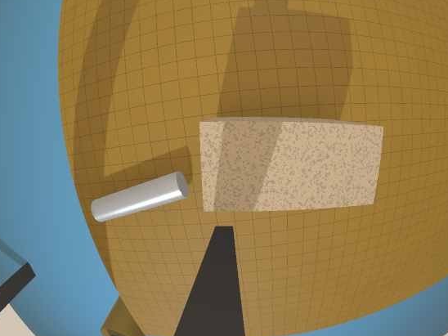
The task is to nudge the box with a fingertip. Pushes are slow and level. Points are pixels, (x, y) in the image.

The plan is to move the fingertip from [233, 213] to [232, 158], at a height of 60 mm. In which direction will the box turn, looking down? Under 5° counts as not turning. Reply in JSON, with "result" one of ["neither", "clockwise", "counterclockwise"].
{"result": "clockwise"}
